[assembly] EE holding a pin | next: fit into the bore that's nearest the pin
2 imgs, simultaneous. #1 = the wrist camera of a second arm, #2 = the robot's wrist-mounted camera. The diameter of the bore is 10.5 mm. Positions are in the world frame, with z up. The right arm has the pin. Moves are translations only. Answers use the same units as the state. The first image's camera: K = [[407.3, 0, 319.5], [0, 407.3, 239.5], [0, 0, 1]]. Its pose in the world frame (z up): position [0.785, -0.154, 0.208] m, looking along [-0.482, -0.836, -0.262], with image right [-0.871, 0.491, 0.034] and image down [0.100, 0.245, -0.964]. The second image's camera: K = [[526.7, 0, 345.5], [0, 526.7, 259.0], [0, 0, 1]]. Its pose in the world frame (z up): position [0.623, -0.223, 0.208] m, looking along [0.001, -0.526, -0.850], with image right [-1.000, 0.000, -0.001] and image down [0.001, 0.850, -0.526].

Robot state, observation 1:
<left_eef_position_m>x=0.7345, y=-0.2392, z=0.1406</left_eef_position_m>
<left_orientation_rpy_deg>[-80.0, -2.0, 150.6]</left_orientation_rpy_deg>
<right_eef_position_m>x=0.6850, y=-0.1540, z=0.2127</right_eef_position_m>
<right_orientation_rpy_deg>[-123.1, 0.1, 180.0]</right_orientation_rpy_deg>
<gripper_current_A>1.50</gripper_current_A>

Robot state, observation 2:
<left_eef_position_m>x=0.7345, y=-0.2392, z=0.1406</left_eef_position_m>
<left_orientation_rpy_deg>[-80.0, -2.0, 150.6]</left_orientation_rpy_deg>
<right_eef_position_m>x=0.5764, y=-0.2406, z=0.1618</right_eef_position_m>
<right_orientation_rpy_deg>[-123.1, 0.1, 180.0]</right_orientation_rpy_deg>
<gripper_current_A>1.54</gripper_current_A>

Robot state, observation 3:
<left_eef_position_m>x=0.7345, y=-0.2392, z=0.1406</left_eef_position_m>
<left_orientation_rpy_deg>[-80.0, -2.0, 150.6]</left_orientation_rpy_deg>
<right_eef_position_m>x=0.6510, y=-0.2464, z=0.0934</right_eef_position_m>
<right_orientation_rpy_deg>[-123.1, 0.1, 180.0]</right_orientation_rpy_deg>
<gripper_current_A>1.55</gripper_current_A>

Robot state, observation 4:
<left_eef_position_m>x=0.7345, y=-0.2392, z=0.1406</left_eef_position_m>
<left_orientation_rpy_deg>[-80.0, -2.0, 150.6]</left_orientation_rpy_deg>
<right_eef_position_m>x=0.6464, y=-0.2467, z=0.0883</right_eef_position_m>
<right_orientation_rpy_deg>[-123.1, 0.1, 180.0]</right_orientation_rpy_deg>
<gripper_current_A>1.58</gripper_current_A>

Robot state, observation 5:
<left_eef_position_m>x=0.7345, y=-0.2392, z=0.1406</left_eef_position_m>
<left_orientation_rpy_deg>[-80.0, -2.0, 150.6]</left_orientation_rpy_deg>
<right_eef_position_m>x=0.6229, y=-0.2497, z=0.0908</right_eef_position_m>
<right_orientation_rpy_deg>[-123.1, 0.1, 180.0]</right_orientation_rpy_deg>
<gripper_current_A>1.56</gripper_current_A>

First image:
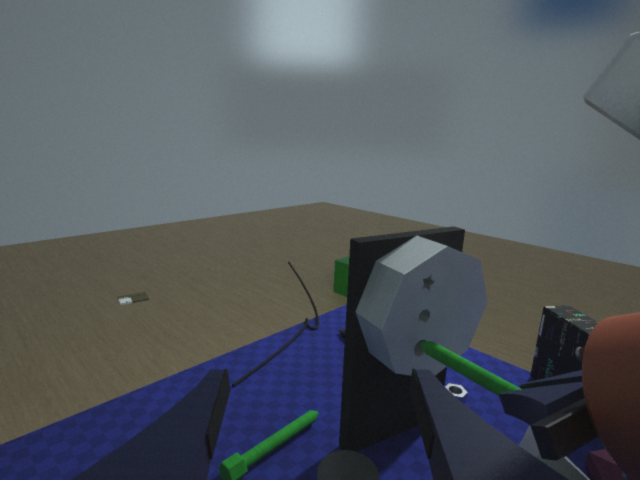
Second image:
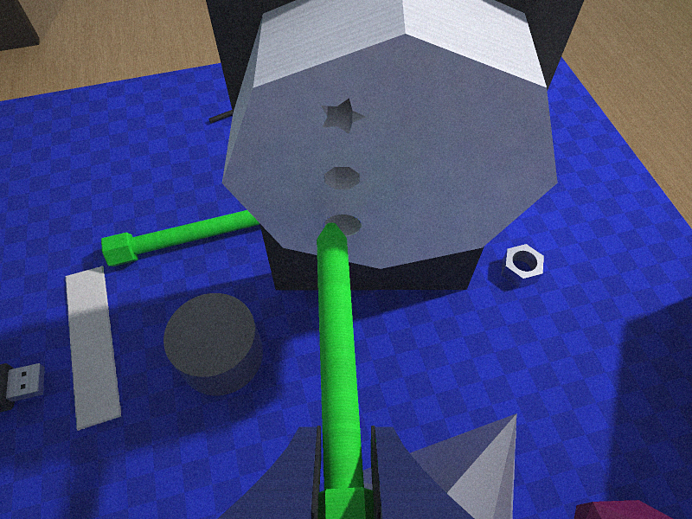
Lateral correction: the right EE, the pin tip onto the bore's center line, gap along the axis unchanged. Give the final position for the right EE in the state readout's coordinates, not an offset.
x=0.6199, y=-0.2497, z=0.0852
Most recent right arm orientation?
[-123.1, 0.1, 180.0]
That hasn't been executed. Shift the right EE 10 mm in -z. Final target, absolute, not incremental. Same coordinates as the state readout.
x=0.6229, y=-0.2497, z=0.0808
